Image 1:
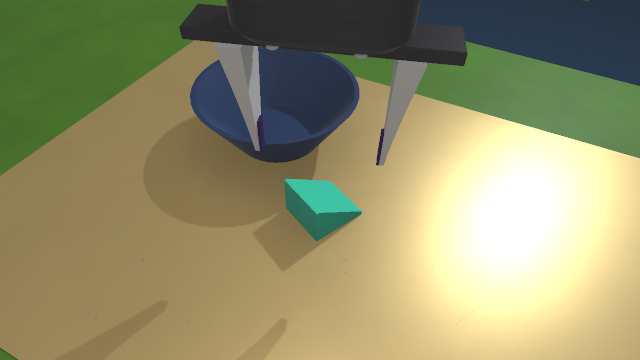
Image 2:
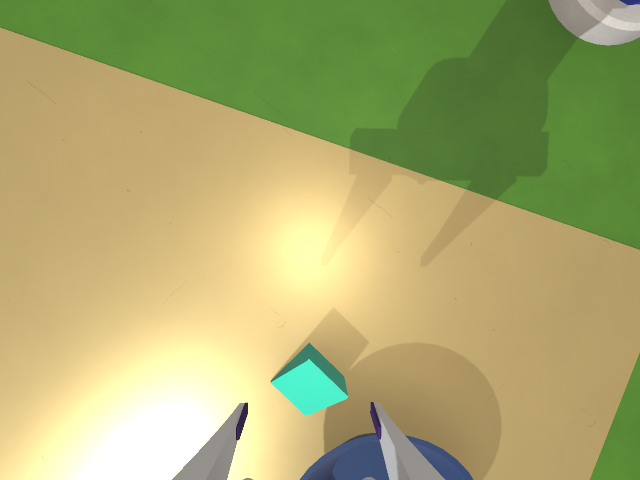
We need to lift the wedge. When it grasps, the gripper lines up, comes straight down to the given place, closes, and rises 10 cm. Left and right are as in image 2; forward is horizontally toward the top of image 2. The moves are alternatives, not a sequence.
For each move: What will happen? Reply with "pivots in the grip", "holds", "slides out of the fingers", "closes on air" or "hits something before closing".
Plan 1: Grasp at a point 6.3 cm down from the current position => slides out of the fingers
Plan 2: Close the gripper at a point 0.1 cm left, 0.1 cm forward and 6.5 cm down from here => slides out of the fingers
